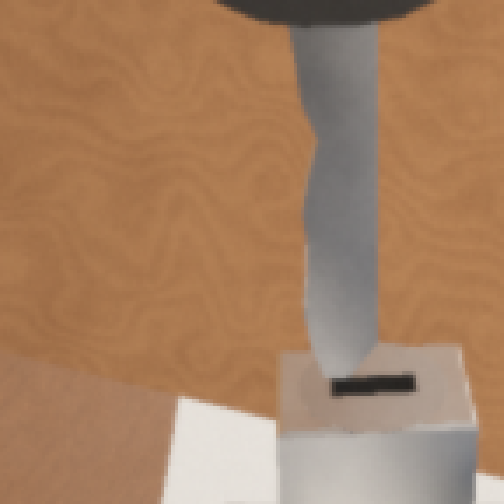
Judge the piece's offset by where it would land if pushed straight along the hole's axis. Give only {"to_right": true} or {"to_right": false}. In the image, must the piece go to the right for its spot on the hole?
{"to_right": true}

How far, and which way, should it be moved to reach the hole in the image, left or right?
3.0 mm right

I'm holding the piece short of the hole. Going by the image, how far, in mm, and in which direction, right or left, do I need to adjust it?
3.0 mm, right

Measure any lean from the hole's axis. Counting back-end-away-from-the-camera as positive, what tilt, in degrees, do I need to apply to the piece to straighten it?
-2 degrees

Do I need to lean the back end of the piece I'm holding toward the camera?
Yes.

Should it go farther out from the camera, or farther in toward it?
Farther out from the camera, 3.1 mm.

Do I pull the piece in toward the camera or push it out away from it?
Push it out away from the camera, 3.1 mm.

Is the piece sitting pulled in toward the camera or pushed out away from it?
Pulled in toward the camera, 3.1 mm.
